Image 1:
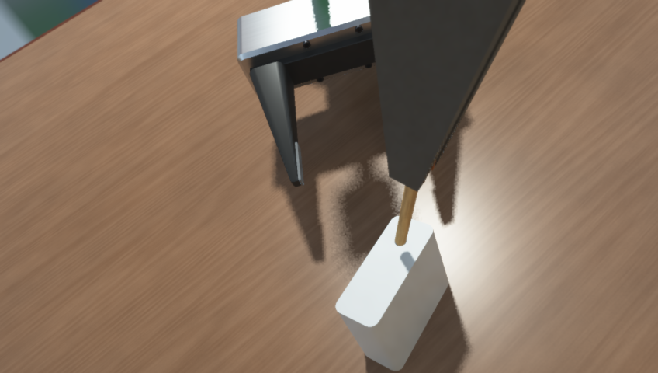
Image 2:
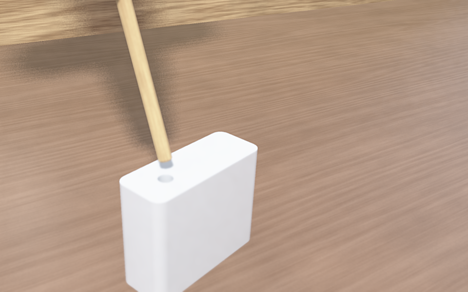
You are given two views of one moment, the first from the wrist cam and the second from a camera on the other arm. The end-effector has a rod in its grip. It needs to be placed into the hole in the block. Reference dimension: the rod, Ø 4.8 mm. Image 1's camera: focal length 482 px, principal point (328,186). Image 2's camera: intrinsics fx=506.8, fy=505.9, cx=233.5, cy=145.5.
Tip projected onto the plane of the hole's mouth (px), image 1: (402,247)
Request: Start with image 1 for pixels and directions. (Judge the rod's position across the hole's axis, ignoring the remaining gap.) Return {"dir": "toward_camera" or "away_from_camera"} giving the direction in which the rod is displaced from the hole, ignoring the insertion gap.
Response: {"dir": "toward_camera"}
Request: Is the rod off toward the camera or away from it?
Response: toward
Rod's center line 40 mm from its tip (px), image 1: (410,193)
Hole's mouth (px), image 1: (400,240)
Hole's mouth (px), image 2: (165,178)
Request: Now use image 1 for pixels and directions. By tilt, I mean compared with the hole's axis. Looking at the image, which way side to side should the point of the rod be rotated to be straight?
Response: Right
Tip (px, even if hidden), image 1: (400,241)
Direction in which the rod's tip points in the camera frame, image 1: [0.04, 0.51, 0.86]
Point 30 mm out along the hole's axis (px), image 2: (164,94)
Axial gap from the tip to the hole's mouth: 4.7 mm
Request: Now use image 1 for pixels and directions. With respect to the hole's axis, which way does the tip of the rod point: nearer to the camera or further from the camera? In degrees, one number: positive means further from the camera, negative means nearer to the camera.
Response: 17
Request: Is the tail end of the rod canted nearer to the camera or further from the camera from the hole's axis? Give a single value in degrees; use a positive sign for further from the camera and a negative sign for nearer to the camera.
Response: -17
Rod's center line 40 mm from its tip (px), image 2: (134,41)
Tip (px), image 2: (165,160)
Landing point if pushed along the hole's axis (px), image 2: (166,172)
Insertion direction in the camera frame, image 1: [0.33, 0.66, 0.68]
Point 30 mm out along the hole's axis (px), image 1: (383,195)
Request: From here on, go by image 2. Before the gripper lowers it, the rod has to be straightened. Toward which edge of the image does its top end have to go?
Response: Right
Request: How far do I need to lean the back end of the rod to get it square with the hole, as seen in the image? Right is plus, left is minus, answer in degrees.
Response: 13°
